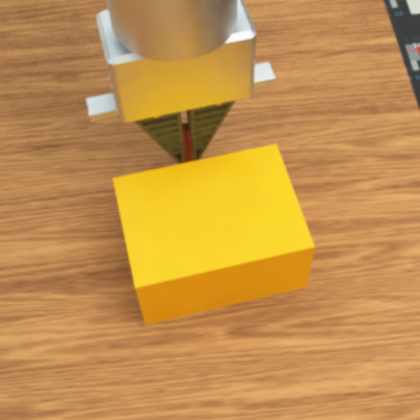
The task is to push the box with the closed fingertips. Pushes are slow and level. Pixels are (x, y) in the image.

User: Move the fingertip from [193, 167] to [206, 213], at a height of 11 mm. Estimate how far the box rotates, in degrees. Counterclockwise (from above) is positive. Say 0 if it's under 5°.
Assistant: 0

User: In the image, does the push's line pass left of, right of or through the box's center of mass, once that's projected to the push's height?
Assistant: Through it

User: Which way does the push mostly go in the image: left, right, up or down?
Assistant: down
